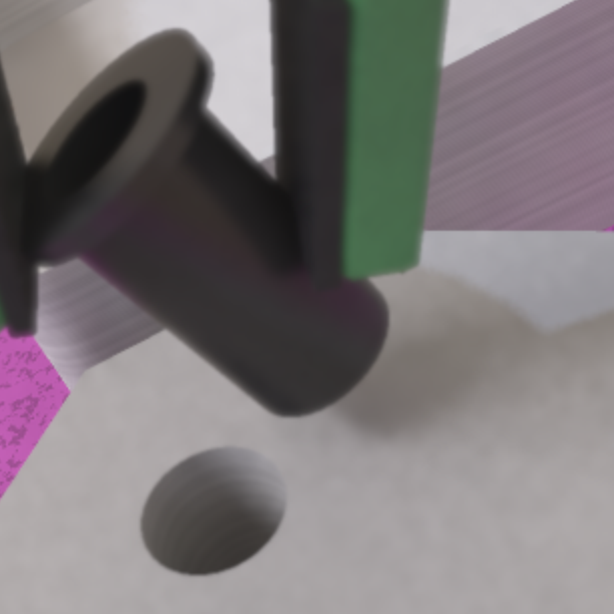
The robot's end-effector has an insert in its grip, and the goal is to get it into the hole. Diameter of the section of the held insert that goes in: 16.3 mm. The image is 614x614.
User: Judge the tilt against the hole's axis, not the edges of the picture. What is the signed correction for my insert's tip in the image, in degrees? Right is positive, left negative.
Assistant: -20°
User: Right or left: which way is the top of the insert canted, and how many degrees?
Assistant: Left, 20 degrees
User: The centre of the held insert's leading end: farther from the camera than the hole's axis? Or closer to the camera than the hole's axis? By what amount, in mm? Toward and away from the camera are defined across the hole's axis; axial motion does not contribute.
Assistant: 4.9 mm farther
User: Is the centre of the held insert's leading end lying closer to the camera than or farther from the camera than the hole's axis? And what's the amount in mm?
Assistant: 4.9 mm farther
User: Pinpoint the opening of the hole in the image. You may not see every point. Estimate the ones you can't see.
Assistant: [211, 508]
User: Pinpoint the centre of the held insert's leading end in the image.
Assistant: [317, 347]
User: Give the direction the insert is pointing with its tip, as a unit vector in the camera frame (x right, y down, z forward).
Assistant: [0.68, 0.48, 0.55]
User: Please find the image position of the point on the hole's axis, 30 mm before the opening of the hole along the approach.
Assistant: [93, 306]
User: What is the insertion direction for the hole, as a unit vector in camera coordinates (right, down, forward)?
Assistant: [0.38, 0.62, 0.68]
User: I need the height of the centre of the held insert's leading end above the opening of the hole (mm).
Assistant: 10.3
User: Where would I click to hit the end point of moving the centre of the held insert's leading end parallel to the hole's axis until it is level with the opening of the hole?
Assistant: [340, 412]
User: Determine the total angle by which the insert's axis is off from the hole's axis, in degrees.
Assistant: 21
